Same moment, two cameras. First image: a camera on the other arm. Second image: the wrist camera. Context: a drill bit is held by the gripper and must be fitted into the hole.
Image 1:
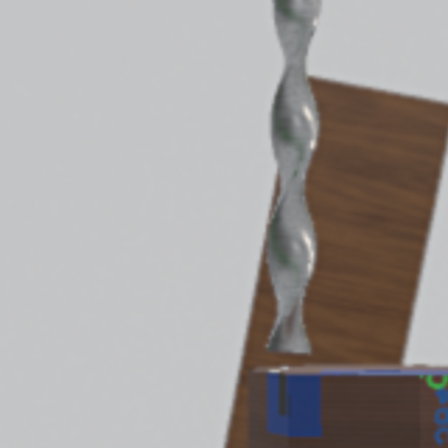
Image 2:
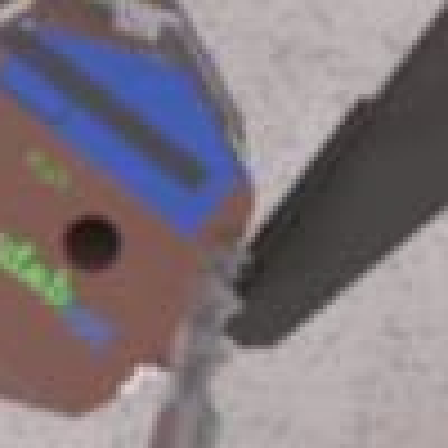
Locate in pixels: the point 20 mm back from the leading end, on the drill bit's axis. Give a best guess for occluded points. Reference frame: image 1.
(293, 149)

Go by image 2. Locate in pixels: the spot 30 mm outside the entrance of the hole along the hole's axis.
(82, 338)

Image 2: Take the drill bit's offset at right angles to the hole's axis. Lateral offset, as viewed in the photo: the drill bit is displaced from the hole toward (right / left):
Right

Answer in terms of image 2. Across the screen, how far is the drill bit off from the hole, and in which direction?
11.3 mm to the right

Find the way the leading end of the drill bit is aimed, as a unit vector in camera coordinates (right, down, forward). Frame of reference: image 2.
[0.12, -0.38, 0.92]

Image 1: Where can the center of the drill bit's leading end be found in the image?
(289, 353)

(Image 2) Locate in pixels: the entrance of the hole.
(92, 243)

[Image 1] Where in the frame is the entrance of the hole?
(383, 369)

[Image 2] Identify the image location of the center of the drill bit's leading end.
(223, 252)

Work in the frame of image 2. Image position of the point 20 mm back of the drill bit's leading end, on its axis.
(206, 335)

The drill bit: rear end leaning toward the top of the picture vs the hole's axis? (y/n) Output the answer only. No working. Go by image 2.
No

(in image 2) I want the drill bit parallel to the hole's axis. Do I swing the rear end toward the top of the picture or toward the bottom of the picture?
Up

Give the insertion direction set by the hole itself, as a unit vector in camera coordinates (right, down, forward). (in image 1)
[0.00, 1.00, 0.08]

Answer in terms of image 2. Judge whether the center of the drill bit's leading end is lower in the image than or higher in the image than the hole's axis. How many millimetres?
0.3 mm lower

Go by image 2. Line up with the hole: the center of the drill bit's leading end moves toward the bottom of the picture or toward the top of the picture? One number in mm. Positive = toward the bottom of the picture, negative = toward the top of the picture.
-0.3

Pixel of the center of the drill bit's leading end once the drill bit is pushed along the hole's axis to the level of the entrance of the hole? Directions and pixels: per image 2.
(223, 247)

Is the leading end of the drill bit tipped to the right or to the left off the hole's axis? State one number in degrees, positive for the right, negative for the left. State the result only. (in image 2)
5

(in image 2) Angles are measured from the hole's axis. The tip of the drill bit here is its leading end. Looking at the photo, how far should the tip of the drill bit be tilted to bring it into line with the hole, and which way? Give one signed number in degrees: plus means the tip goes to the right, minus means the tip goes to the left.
-5°

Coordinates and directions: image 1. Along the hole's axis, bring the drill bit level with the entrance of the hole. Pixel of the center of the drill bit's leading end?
(289, 371)

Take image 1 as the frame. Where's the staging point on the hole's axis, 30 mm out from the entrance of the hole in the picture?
(383, 70)

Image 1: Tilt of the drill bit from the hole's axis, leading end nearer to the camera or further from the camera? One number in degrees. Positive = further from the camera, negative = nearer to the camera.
-7

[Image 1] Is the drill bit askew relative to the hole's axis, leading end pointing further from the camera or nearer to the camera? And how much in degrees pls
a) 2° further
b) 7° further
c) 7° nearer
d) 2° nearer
c
